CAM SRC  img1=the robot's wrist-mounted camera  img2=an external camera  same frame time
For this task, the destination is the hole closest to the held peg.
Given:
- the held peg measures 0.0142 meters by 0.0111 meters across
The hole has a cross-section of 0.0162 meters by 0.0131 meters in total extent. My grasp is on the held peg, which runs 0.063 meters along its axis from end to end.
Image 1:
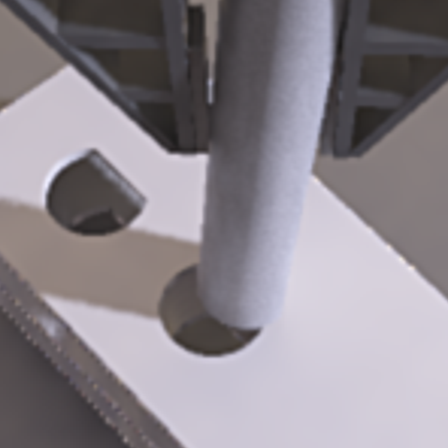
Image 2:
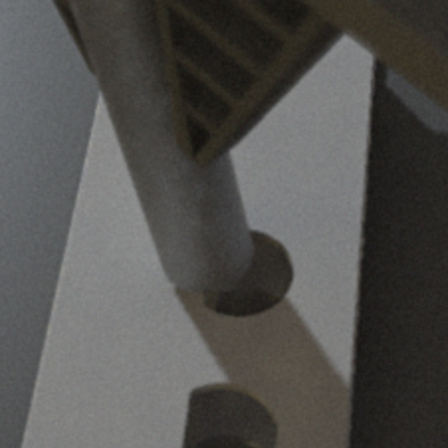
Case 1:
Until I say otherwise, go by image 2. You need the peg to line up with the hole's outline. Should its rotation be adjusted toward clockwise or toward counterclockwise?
It should be adjusted toward counterclockwise.
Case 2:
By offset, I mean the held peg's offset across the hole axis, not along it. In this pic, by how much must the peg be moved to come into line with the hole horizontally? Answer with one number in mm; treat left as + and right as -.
-5 mm
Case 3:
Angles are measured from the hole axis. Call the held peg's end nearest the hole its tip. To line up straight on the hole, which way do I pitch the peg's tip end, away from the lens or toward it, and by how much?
Away from the lens, 2°
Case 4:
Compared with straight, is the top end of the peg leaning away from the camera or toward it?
Away
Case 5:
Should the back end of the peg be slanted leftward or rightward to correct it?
It should be slanted rightward.
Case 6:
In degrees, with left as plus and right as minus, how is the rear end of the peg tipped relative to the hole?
+7°
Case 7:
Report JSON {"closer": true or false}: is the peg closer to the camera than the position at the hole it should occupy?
{"closer": false}
